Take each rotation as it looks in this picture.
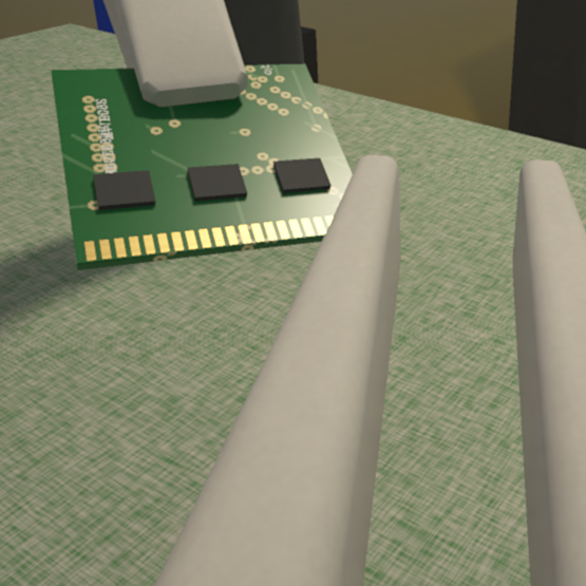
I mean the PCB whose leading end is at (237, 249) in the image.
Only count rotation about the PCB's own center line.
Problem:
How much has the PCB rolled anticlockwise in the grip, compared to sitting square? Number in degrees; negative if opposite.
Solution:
-5
